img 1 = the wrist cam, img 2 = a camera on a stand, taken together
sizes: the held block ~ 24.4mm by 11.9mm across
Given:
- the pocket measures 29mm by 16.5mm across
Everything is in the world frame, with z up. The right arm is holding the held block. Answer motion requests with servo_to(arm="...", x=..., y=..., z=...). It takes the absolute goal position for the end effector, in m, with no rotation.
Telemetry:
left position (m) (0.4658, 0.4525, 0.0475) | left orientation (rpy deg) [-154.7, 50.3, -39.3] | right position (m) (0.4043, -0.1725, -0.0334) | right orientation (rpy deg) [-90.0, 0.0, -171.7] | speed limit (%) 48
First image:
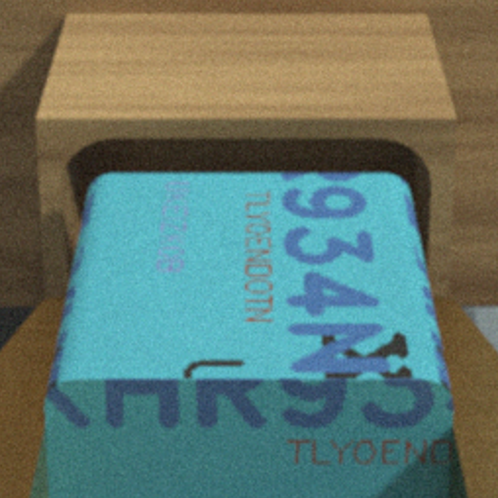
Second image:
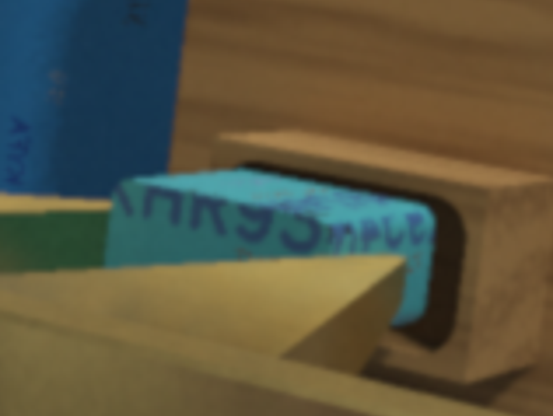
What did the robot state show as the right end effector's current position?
(0.4043, -0.1725, -0.0334)

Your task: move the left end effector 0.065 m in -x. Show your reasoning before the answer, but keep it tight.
Now at (0.4658, 0.4525, 0.0475)
Move by (-0.0650, 0.0000, 0.0000)
x: 0.4658 - 0.0650 = 0.4008
y: 0.4525 + 0.0000 = 0.4525
z: 0.0475 + 0.0000 = 0.0475
Final answer: servo_to(arm="left", x=0.4008, y=0.4525, z=0.0475)

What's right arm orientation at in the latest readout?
[-90.0, 0.0, -171.7]
